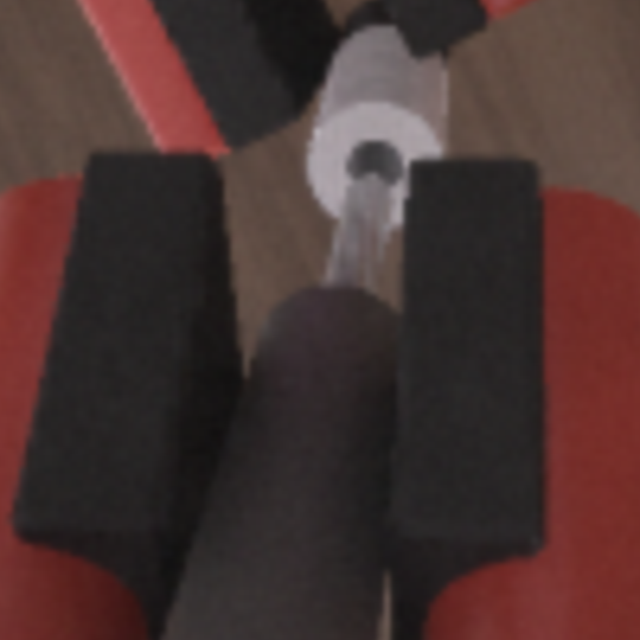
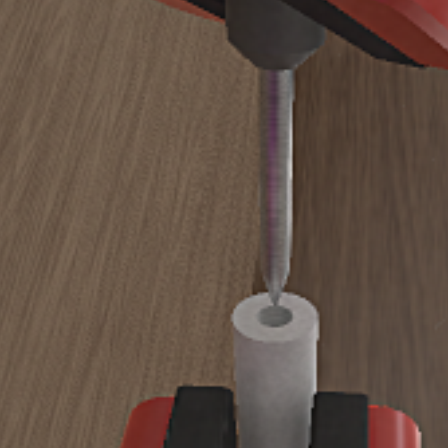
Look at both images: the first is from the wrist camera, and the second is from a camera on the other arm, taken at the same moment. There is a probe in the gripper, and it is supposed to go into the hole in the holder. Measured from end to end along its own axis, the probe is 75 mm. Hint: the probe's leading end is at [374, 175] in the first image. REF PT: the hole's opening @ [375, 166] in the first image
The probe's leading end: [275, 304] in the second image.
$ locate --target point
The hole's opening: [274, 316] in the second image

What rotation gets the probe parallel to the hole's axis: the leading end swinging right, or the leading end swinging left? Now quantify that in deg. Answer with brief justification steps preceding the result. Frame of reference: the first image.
Leading end at [374, 175]
30 mm back along its center line: [328, 385]
If it were straight, that would be at [341, 387]
The difference has a component of 13.1 px left
At about 20.48 px/mm, that's 13.1 / 20.48 = 0.6 mm
Its back end leans asin(0.6 / 30) = 1° that way, so its leading end points right
Answer: Left, 1°

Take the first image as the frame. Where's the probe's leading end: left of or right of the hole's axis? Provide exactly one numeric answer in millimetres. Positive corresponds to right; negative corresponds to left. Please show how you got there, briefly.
Leading end at [374, 175], hole at [375, 166]
Gap along the axis ≈ 1.4 mm
Pushed straight in, it lands at [375, 167]
Its miss has a component of 0.2 px right
Scale that way ≈ 15.48 px/mm
Offset = 0.2 / 15.48 = 0.0 mm
Answer: 0.0
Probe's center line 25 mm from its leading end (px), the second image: [275, 60]
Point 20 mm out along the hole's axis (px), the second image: [271, 131]
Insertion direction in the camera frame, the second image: [-0.03, 0.81, 0.59]
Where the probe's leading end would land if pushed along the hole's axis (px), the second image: [275, 315]

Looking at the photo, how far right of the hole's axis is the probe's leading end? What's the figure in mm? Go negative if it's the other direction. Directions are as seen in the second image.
0.0
